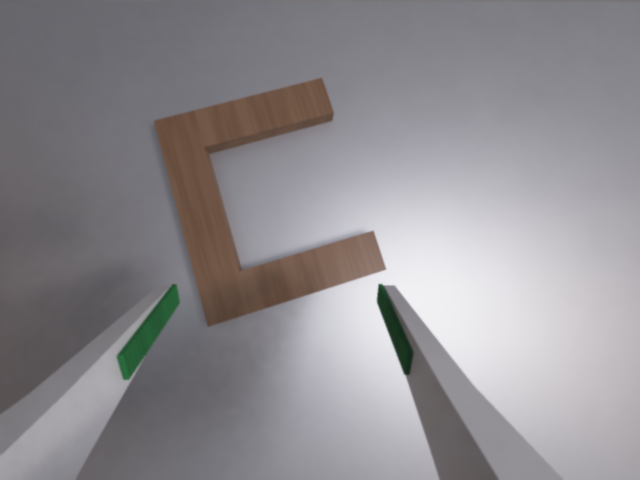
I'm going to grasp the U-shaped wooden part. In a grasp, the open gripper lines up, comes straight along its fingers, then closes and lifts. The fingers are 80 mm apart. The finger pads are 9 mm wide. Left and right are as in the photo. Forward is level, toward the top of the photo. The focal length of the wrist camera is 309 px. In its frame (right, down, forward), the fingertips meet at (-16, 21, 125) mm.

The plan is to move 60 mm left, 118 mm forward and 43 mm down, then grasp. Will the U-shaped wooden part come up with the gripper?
No
